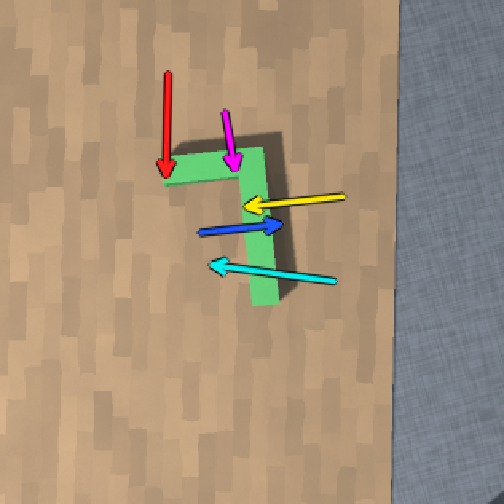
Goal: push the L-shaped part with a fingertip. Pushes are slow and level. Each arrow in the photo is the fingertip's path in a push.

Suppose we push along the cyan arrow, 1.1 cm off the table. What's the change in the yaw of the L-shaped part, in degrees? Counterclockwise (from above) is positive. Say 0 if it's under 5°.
-41
